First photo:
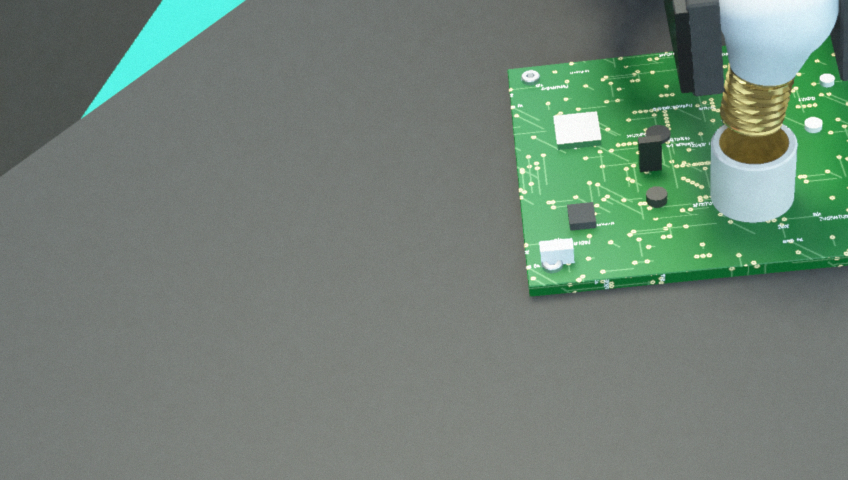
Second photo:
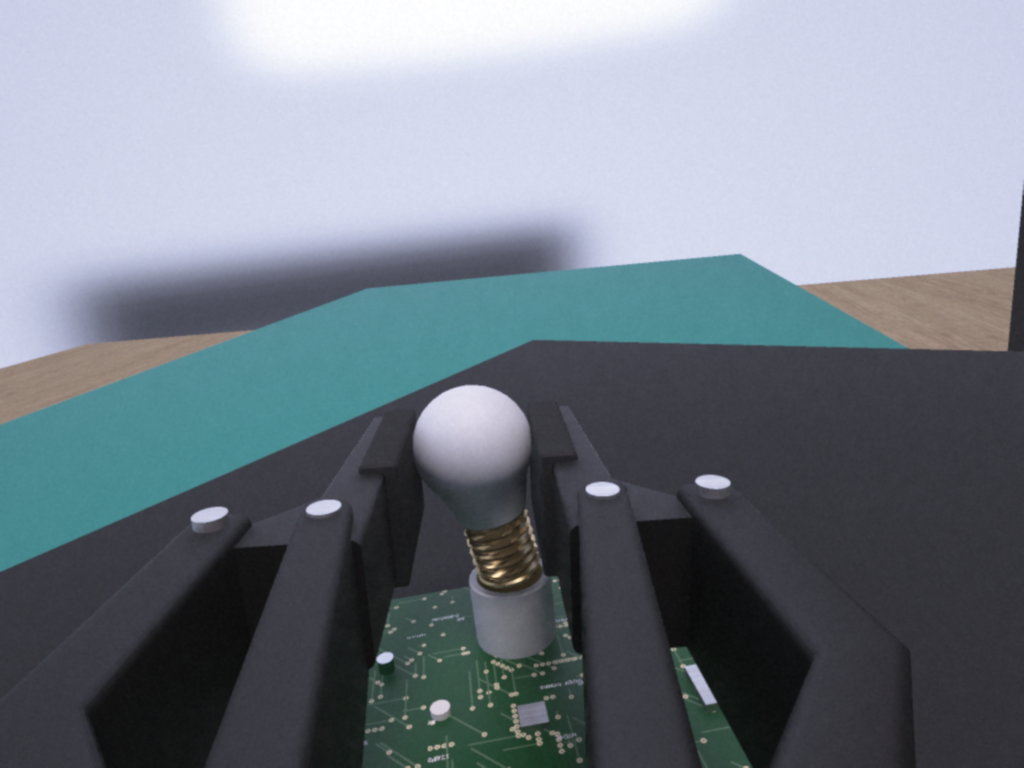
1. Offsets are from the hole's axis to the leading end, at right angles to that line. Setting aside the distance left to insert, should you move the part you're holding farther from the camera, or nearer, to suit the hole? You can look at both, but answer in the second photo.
Farther
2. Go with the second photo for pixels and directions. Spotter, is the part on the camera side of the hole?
Yes
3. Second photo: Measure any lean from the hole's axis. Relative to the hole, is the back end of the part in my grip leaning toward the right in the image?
No
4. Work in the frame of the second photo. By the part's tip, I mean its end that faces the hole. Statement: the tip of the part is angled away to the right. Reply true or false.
true
